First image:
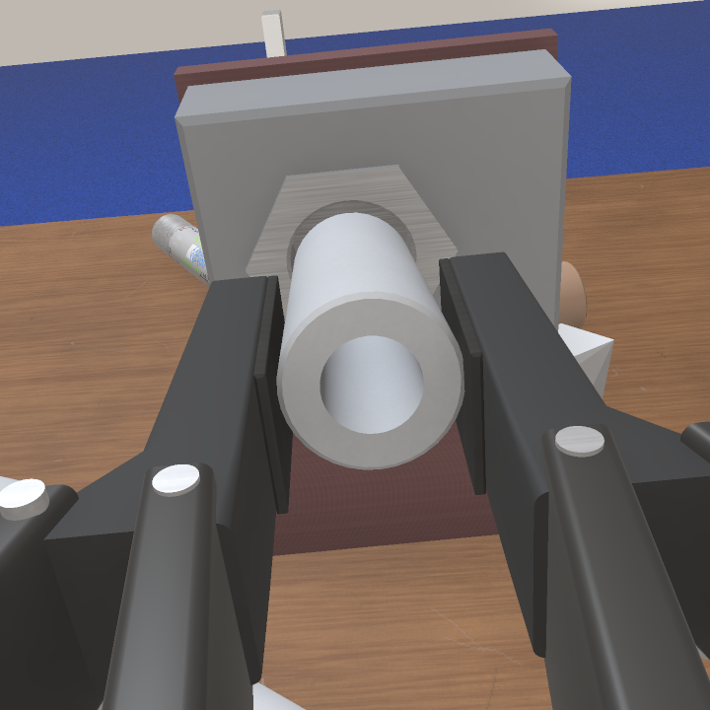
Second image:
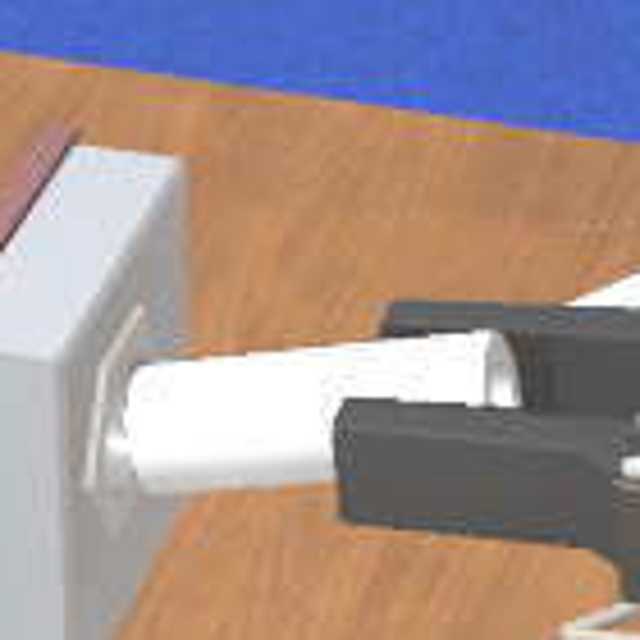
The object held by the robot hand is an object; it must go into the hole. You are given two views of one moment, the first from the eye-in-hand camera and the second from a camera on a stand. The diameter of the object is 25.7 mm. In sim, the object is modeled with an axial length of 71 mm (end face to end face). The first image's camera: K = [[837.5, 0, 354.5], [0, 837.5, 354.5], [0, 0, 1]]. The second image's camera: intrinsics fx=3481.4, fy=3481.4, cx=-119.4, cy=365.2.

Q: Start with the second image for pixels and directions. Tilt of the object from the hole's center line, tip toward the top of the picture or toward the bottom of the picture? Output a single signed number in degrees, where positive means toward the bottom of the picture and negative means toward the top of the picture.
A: 13

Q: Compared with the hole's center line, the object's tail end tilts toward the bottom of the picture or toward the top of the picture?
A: Up

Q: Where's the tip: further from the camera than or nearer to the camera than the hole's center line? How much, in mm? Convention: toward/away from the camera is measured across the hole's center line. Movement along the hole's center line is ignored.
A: Further, 0.2 mm

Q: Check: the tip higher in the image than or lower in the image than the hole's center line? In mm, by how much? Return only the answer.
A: Lower, 0.2 mm

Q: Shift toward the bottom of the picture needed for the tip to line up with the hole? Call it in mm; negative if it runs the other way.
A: -0.2

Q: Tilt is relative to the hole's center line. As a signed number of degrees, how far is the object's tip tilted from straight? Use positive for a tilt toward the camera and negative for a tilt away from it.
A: -8°

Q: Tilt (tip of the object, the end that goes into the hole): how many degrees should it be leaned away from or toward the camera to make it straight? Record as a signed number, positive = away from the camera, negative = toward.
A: -8°
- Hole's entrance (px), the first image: (351, 261)
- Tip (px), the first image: (353, 272)
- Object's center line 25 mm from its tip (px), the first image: (357, 301)
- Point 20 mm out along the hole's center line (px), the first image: (355, 306)
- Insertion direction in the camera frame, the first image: [-0.04, -0.55, 0.83]
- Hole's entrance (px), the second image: (128, 425)
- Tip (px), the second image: (151, 430)
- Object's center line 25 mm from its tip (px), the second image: (271, 419)
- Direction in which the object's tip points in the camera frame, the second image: [-0.89, 0.09, 0.44]
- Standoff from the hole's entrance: 4.8 mm
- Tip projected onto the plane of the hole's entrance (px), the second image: (128, 426)
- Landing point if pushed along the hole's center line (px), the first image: (352, 262)
